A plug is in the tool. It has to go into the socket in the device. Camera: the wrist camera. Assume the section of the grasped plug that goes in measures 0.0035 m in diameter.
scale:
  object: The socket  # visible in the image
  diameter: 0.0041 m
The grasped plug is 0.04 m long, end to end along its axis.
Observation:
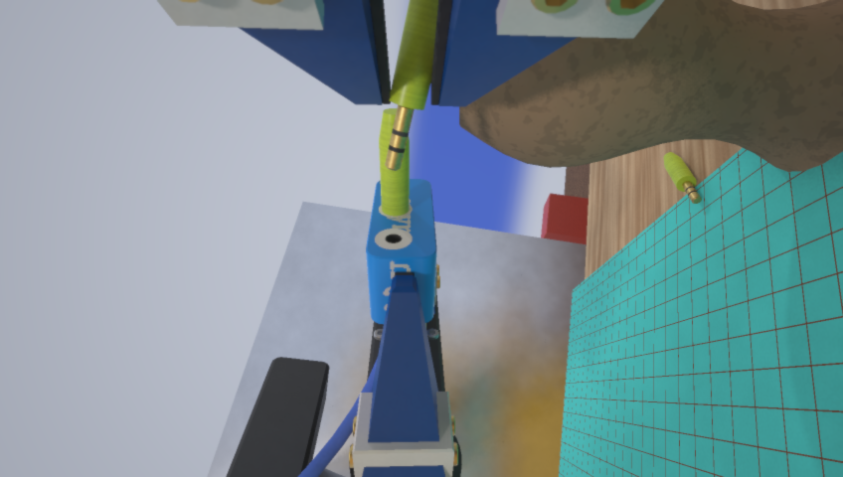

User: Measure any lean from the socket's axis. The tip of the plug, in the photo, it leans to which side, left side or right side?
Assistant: left
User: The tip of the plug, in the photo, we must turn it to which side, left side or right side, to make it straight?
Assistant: right
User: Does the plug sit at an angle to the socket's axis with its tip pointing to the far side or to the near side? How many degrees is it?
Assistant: 7.1° to the near side
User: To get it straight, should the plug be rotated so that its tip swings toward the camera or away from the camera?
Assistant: Away from the camera
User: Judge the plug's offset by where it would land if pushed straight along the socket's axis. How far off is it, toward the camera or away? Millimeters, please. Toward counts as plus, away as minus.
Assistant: -1.2 mm
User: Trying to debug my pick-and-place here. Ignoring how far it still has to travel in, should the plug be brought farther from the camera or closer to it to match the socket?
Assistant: Closer
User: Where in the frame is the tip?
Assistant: (392, 168)
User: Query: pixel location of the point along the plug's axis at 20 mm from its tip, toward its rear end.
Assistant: (413, 74)
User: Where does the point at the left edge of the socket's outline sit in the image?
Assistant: (385, 238)
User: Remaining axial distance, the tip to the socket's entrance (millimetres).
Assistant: 17.9 mm
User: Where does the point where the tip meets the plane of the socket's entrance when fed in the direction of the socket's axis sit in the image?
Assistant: (393, 236)
